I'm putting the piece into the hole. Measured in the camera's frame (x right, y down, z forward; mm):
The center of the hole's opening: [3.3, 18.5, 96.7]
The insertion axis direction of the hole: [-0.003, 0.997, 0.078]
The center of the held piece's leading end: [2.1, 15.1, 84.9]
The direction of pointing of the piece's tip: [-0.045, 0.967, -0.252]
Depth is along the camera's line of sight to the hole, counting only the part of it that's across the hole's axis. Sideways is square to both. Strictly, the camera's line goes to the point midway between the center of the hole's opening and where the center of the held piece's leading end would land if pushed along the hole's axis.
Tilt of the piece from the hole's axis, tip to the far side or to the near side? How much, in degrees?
near side, 19°
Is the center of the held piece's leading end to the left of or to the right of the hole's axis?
left
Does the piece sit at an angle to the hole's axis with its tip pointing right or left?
left
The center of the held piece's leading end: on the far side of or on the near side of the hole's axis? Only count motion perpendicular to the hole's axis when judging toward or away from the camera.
near side
